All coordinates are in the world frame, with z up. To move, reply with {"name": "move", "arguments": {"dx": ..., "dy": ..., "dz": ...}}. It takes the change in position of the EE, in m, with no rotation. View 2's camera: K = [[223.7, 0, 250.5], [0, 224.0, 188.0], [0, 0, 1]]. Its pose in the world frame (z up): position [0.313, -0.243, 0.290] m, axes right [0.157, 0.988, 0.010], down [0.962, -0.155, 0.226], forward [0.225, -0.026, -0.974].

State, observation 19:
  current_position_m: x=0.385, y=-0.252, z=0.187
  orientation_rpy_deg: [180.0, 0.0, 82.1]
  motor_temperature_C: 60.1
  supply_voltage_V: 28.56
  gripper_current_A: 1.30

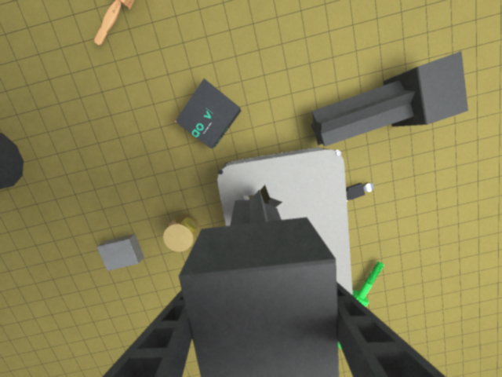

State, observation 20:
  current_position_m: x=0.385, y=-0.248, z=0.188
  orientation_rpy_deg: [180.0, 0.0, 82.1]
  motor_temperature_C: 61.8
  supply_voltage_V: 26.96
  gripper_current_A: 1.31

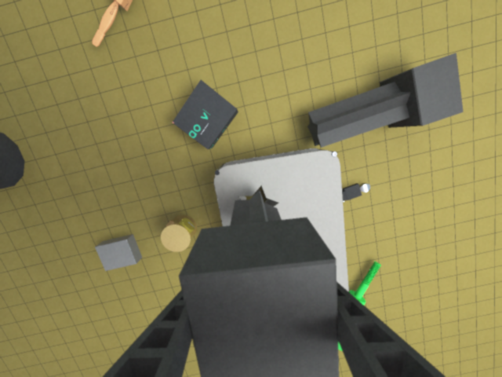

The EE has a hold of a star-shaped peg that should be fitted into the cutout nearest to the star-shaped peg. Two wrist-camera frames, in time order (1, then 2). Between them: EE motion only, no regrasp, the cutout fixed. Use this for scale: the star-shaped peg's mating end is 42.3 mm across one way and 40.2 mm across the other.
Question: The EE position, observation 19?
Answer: x=0.385, y=-0.252, z=0.187
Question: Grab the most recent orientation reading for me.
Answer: [180.0, 0.0, 82.1]
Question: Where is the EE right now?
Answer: x=0.385, y=-0.248, z=0.188
